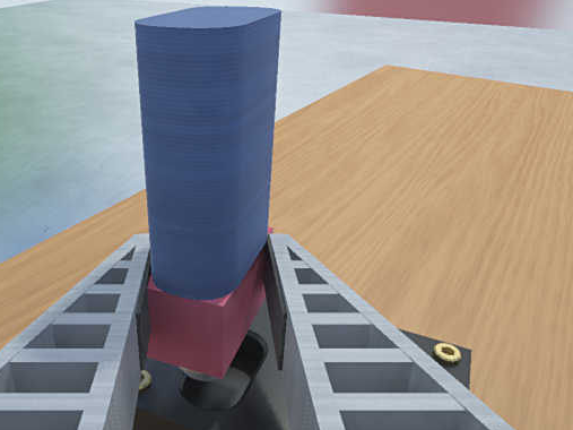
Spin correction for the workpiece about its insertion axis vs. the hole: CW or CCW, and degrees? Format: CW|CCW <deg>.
CW 3
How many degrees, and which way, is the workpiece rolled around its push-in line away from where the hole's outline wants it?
3° counterclockwise.
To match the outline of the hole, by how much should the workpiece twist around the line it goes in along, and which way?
Clockwise, 3°.
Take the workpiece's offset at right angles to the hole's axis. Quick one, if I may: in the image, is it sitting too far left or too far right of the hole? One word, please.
left
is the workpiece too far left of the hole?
yes
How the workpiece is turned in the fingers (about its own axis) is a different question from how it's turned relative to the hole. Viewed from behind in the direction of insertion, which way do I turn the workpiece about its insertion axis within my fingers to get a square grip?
Anticlockwise
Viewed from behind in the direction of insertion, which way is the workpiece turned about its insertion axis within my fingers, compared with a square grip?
Clockwise
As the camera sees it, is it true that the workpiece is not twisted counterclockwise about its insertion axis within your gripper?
Yes
